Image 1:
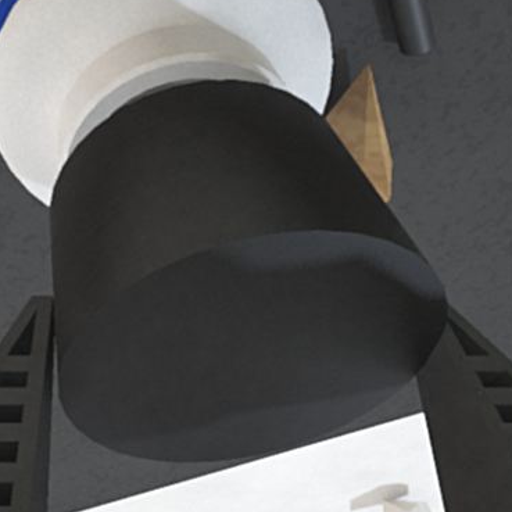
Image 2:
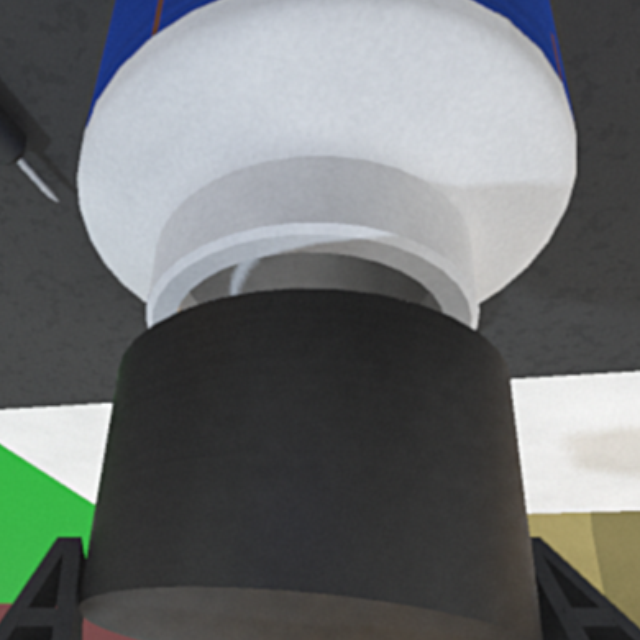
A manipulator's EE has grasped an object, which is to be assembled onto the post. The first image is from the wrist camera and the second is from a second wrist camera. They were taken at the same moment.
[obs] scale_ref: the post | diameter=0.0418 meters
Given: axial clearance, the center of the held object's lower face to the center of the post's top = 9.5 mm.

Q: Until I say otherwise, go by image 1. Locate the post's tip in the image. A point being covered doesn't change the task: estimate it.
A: [184, 168]
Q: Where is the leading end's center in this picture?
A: [197, 208]
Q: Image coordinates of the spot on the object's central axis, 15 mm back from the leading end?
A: [222, 282]
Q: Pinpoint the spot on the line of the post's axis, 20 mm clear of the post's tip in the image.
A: [214, 254]
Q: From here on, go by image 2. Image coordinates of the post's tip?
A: [303, 336]
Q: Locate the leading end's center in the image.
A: [302, 399]
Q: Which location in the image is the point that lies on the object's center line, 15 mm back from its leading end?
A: [298, 515]
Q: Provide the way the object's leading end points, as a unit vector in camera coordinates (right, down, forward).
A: [0.12, -0.89, 0.44]
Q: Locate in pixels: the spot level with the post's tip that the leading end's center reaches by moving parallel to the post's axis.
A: [304, 334]
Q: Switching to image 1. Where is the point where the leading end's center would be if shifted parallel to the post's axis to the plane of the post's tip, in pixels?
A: [184, 171]
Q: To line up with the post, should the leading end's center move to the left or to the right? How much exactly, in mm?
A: 0 mm
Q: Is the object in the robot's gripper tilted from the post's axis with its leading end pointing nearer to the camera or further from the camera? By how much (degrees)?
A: 0 degrees
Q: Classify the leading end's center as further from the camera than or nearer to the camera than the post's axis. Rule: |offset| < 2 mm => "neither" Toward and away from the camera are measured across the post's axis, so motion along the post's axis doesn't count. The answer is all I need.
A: neither
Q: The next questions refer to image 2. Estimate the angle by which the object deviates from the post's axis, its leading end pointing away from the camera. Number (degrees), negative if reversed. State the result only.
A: 0
